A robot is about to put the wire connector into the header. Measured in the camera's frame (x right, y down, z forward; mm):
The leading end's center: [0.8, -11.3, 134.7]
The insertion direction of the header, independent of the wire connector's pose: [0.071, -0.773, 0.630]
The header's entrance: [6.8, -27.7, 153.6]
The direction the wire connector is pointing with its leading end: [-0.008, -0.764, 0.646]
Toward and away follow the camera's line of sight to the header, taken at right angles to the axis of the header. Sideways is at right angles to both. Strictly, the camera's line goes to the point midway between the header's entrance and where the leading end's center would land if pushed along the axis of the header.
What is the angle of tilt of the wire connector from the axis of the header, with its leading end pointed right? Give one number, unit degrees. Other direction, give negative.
-5
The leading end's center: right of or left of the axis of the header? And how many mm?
Left, 4.4 mm
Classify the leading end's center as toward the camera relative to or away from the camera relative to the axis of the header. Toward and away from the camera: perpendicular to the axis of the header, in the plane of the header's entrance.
Toward
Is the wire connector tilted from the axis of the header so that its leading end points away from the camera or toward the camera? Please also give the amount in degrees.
Away, 1°
